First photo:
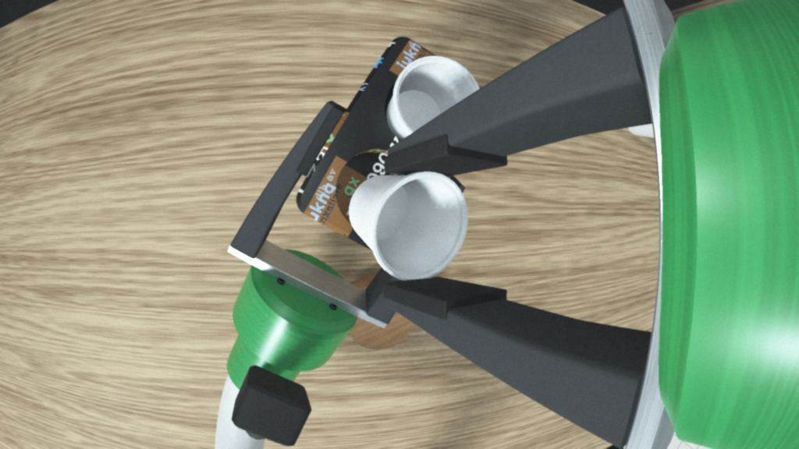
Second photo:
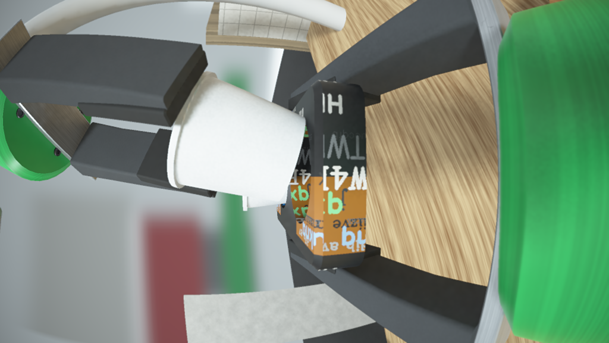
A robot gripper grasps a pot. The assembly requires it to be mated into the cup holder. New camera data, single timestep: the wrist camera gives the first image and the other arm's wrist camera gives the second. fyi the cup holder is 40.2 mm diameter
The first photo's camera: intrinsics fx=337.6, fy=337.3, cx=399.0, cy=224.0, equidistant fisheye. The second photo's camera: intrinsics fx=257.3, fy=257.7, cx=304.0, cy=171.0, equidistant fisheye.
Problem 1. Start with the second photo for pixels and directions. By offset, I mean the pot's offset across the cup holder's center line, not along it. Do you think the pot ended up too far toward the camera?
Yes

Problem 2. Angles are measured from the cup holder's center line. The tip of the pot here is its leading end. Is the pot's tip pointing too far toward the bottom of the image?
Yes

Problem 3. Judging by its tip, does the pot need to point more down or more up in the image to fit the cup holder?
up

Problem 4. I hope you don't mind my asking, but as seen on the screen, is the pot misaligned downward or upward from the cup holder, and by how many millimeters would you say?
Upward, 4.6 mm
